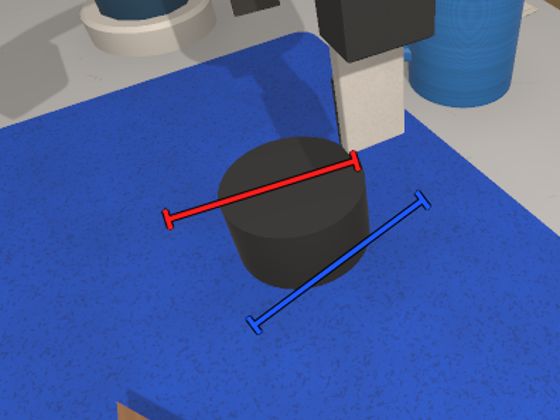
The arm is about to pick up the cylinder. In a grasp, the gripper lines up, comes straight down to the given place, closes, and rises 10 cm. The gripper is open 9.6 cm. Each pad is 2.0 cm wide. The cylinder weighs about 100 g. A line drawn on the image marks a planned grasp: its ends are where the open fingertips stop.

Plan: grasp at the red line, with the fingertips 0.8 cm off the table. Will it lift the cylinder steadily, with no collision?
No.
